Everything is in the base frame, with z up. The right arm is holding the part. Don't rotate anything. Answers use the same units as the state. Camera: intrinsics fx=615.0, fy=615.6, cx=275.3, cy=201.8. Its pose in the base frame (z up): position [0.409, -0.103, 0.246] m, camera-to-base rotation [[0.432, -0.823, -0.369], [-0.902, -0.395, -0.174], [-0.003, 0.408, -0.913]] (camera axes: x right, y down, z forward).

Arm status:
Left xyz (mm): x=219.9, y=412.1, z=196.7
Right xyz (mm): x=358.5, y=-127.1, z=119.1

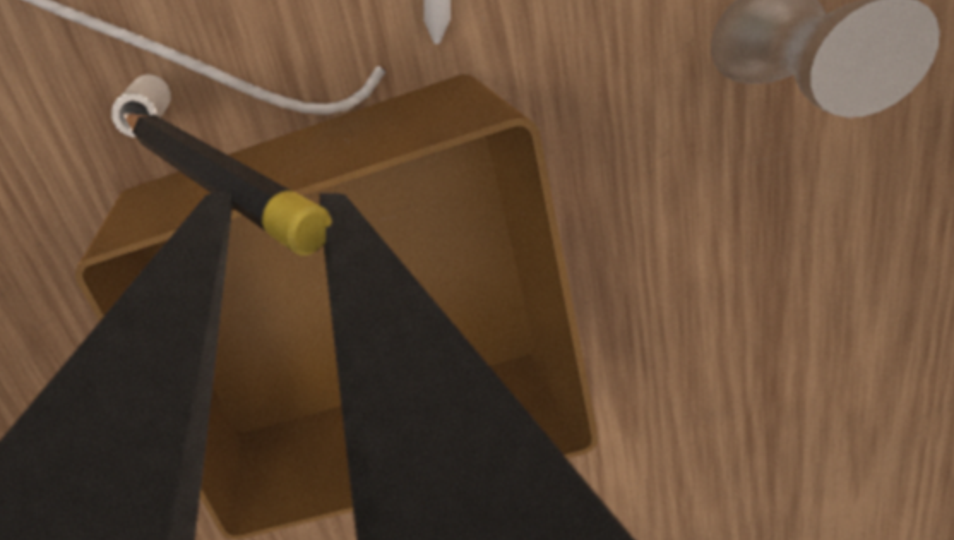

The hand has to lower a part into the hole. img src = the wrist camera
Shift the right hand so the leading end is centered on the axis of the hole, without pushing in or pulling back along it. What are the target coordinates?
x=355.0, y=-128.8, z=119.1
